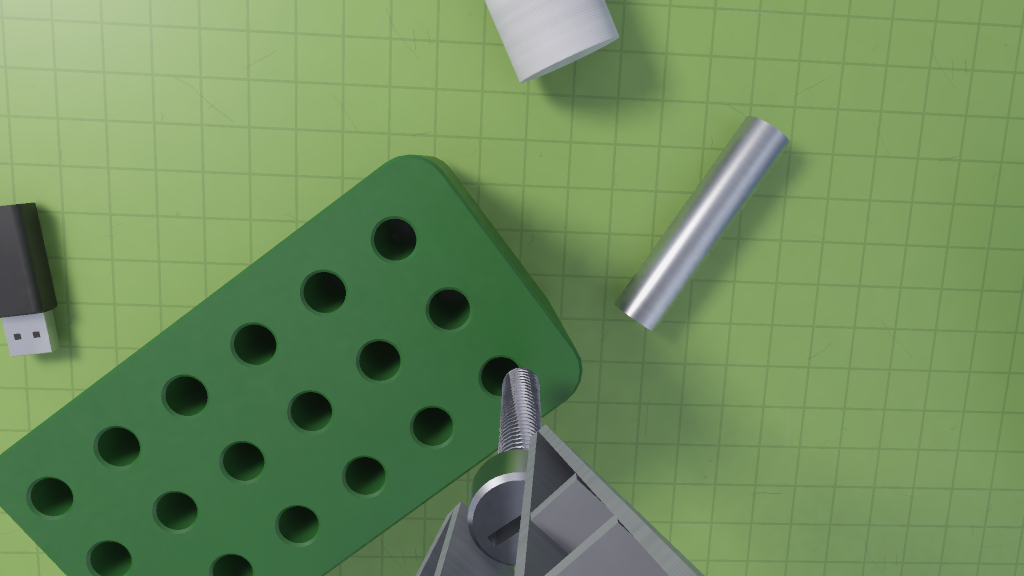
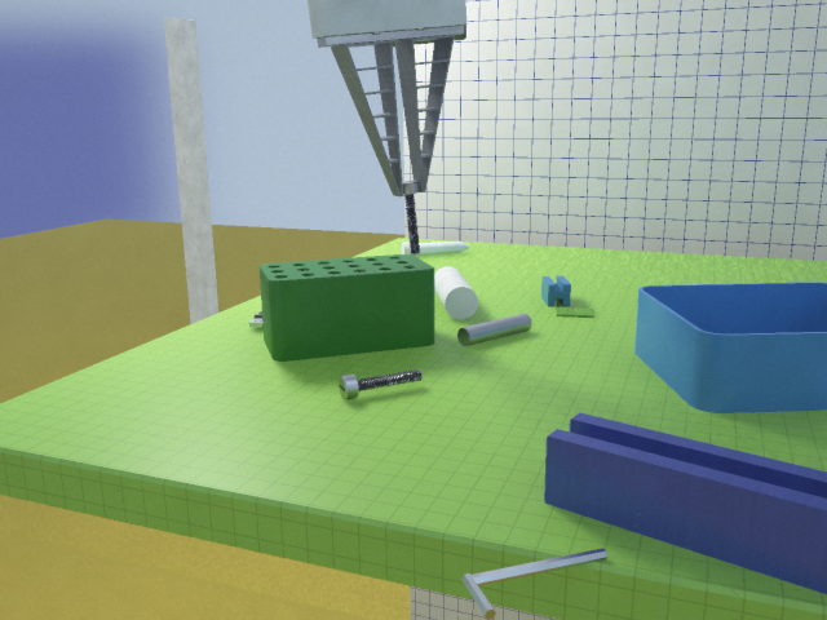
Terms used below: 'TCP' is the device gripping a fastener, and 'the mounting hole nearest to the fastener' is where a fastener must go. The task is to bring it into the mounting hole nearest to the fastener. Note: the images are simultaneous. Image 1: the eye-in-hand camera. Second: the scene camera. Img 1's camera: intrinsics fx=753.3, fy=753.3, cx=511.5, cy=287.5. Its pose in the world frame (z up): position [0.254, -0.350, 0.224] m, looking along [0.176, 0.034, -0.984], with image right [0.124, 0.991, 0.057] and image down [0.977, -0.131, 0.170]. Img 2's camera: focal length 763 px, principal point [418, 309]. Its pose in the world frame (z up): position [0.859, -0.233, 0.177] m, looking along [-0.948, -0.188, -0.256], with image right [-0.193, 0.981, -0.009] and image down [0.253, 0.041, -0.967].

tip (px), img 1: [521, 384]
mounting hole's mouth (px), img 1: [501, 377]
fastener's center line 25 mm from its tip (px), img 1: [520, 435]
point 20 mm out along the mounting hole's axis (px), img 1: [505, 406]
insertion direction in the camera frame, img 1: [-0.06, -0.17, 0.98]
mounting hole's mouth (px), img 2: [410, 267]
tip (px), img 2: [415, 253]
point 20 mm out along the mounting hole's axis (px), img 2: [409, 240]
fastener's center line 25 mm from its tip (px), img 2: [411, 220]
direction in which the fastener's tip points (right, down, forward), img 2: [0.10, 0.95, 0.30]
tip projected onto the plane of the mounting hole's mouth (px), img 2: [415, 266]
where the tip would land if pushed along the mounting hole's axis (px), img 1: [517, 370]

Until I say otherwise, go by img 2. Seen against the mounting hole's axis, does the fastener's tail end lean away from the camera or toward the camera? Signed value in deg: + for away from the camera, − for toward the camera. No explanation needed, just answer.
-3

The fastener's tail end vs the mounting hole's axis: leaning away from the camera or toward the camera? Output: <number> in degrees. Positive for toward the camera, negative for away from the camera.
3

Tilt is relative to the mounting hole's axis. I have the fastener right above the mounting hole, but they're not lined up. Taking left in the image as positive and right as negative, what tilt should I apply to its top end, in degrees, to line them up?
-5°

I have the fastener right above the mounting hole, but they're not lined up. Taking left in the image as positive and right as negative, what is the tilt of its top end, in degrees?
5°

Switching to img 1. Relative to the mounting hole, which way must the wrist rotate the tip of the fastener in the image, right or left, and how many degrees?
Left, 5 degrees
